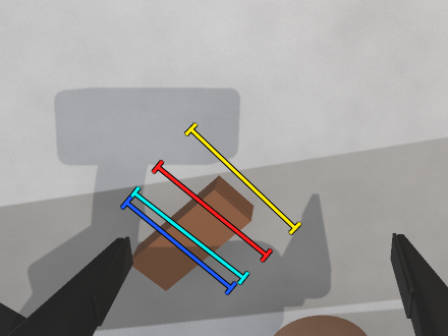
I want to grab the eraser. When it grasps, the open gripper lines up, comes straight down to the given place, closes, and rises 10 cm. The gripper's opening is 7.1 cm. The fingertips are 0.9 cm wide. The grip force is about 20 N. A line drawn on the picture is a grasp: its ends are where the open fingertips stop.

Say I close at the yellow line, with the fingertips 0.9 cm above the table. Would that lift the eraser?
No.
